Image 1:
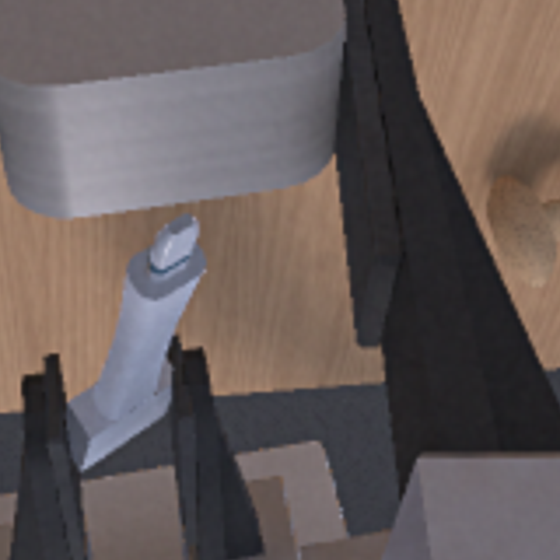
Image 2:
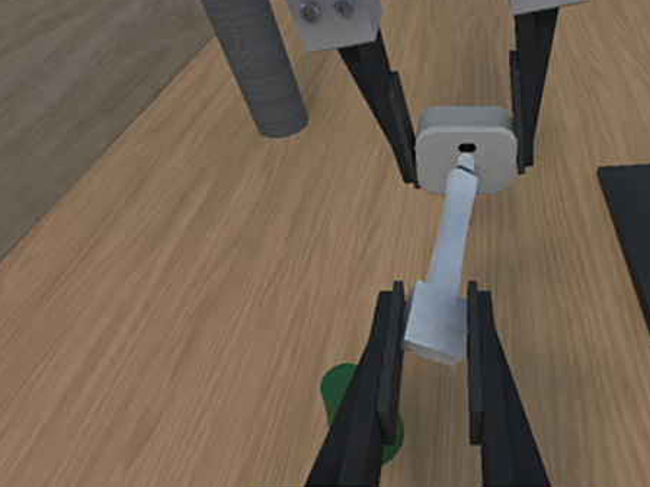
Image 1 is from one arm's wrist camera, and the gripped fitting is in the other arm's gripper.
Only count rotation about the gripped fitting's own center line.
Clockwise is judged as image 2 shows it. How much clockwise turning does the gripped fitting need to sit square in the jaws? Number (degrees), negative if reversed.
-26
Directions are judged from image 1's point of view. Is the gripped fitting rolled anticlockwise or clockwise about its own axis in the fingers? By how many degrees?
26 degrees anticlockwise
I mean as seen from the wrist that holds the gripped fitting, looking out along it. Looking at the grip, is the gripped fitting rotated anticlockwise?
No
